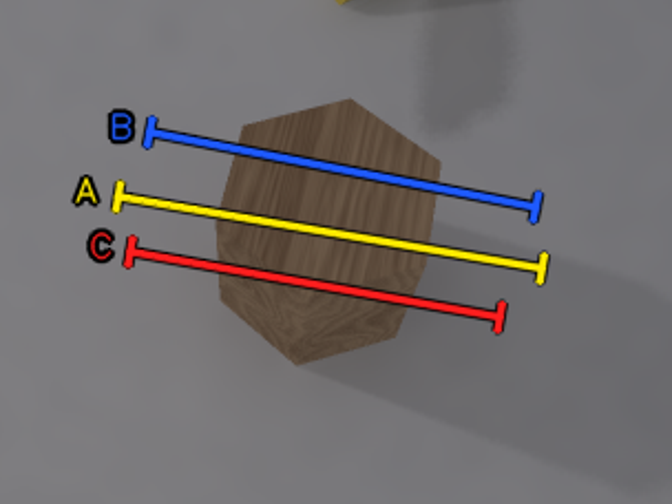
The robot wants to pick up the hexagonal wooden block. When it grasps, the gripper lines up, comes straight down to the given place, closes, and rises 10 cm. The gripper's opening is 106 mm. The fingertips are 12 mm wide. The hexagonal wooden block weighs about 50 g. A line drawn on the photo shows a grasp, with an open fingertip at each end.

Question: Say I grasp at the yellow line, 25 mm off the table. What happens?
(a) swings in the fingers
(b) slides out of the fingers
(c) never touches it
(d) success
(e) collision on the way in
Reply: d
